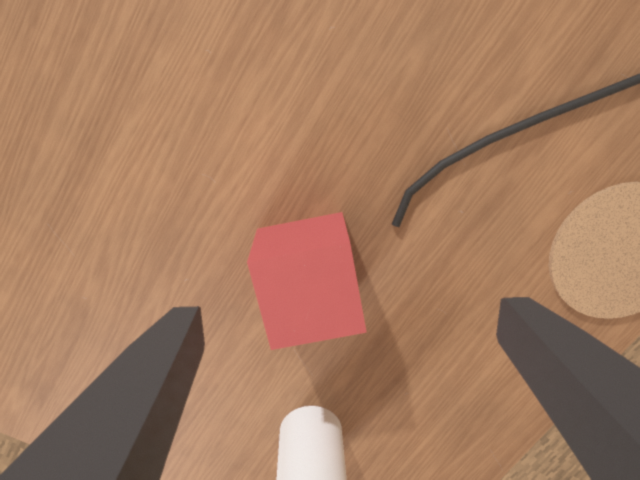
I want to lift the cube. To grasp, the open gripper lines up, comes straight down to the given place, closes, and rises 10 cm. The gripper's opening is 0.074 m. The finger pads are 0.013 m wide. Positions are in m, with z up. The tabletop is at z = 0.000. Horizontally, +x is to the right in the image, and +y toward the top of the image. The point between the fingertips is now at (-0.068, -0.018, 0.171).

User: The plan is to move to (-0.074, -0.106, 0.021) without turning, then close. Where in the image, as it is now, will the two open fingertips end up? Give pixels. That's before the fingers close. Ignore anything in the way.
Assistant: (255, 323) and (375, 320)

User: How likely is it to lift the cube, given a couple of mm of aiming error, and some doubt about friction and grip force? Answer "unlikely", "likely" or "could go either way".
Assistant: unlikely
